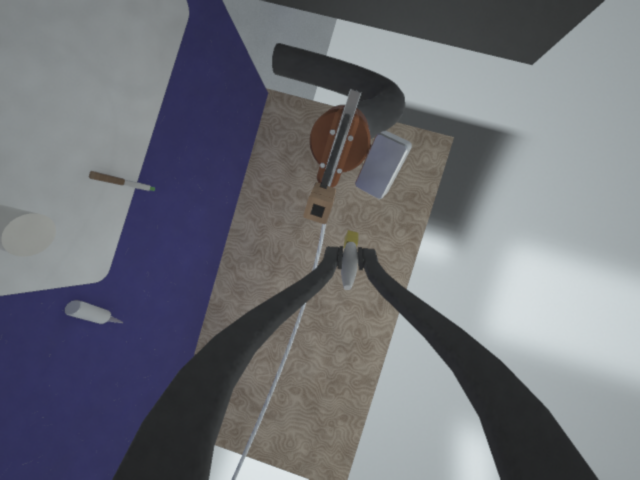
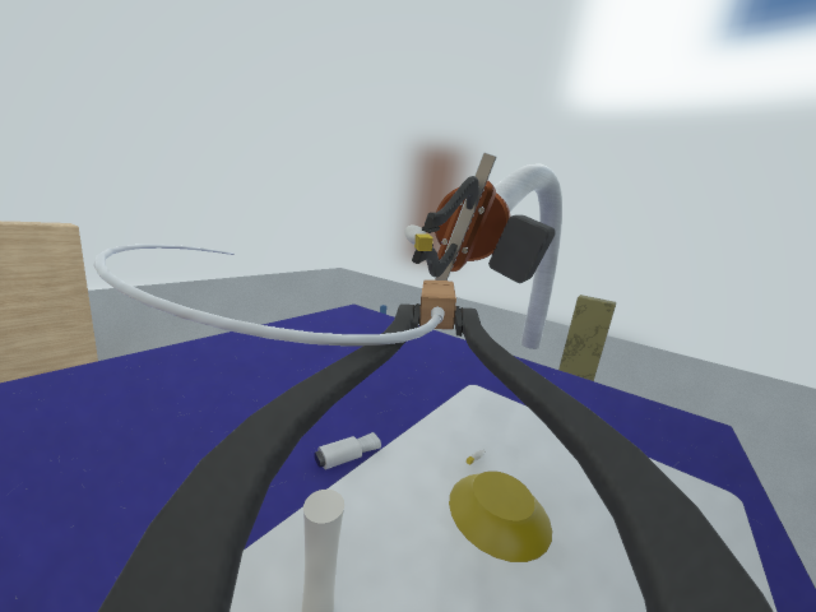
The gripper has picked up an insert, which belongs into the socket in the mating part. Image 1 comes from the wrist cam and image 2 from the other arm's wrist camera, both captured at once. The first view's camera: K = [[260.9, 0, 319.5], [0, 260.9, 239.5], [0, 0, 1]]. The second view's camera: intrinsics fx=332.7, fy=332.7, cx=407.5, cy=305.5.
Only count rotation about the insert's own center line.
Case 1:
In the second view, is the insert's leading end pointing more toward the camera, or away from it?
toward
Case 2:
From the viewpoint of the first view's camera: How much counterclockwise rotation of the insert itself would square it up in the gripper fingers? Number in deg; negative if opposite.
+15
